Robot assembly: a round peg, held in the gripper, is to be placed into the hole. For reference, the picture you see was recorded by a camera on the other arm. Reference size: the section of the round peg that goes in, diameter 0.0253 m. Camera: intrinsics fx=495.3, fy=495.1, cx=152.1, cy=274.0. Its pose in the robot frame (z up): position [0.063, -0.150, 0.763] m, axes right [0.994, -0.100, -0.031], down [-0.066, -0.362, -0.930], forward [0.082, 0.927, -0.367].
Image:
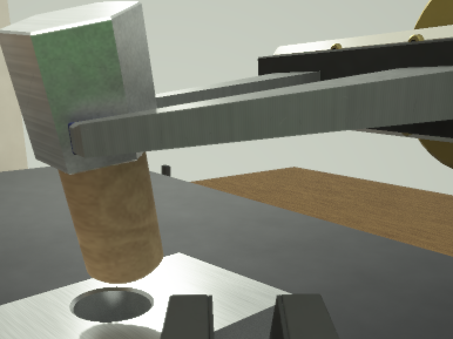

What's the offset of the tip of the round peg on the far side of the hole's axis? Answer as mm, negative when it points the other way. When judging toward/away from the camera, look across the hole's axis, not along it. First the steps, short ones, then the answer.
Tip at (125,264), hole at (112,303)
Gap along the axis ≈ 12.9 mm
Pushed straight in, it lands at (127,300)
Its miss has a component of 1.5 px away from the camera
Scale that way ≈ 1.25 px/mm
Offset = 1.5 / 1.25 = 1.2 mm
=> 1.2
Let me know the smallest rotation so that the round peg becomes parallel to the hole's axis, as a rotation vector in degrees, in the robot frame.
[-13, 9, 0]
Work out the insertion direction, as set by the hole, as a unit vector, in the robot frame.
[0.00, 0.00, -1.00]
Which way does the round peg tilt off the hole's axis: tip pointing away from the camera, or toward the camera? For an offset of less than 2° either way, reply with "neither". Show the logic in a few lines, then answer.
If it were straight, the round peg would be seen about 70° from end-on
It's seen about 57° from end-on
Its rear end leans 70 - 57 = 13° toward the camera, so its tip points away from the camera
=> Away
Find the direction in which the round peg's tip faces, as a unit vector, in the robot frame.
[0.15, 0.23, -0.96]
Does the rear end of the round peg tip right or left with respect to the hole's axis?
Left
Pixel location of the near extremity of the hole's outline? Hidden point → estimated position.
(112,320)
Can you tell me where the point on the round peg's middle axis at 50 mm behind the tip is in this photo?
(90,111)
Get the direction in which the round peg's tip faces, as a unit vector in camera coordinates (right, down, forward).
[0.16, 0.80, 0.58]
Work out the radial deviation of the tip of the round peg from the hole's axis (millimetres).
5.3 mm
